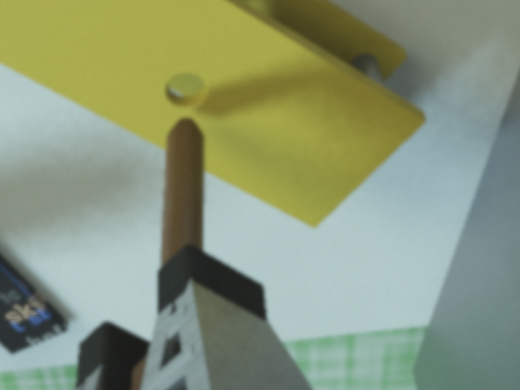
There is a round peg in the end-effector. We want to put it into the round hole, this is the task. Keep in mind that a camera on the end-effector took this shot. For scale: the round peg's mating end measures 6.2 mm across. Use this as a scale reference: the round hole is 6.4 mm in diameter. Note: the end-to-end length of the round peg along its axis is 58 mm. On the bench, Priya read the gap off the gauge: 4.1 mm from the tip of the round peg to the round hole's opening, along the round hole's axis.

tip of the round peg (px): (186, 125)
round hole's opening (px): (186, 90)
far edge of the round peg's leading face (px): (186, 133)
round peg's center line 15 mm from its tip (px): (184, 186)
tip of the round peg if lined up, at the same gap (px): (186, 105)
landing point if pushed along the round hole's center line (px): (185, 110)
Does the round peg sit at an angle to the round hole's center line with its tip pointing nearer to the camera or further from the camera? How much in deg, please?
0.7 degrees nearer
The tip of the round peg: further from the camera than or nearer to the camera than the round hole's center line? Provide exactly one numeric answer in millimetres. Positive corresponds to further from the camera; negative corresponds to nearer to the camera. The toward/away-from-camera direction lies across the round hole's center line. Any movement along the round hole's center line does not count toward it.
4
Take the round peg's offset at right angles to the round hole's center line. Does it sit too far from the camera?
Yes.
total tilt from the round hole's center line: 1.7 degrees
